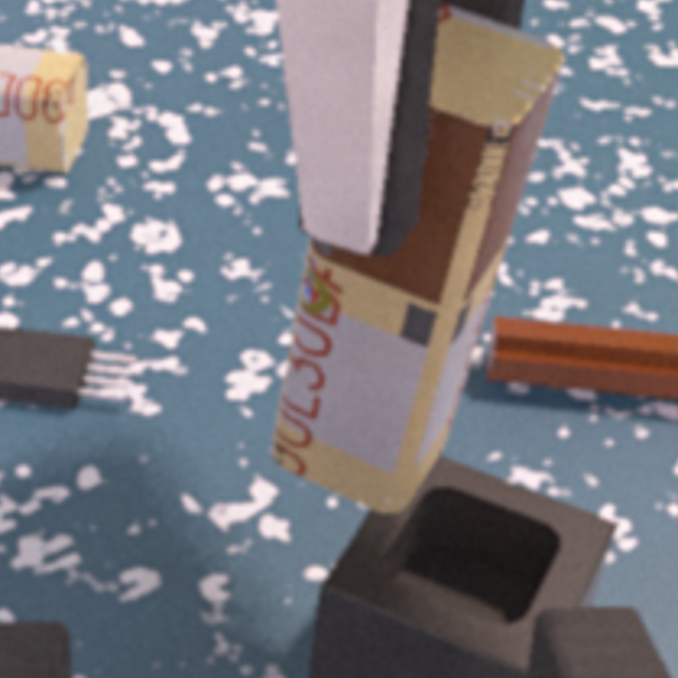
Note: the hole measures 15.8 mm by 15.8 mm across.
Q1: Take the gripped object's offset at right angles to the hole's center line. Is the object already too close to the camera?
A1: No
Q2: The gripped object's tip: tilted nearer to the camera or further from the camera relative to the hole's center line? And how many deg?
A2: 0 deg
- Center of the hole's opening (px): x=473, y=551
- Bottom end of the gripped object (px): x=359, y=445
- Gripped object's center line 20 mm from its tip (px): x=396, y=297
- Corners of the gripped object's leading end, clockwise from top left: x=325, y=375, x=453, y=431, x=396, y=522, x=261, y=460
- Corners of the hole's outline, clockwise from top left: x=432, y=478, x=569, y=531, x=518, y=633, x=374, y=573
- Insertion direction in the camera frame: [-0.01, 0.70, 0.71]
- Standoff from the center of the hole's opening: 9.8 mm
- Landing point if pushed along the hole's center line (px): x=350, y=509
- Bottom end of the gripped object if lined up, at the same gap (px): x=488, y=487
